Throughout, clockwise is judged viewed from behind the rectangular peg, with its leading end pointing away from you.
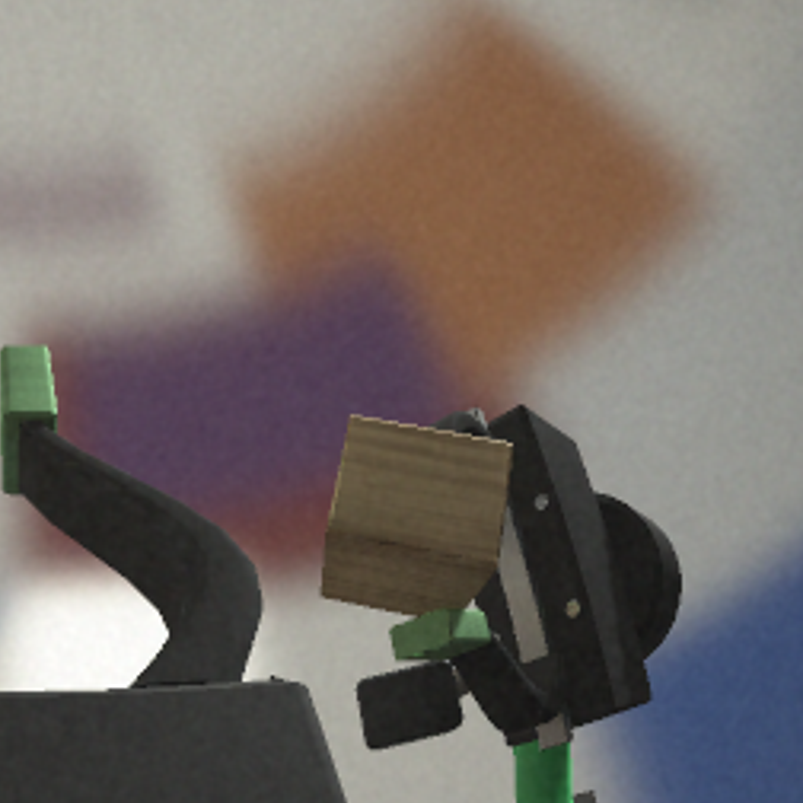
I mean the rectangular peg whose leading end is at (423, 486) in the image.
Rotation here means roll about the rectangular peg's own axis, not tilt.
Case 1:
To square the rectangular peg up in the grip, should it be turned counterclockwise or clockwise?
Clockwise
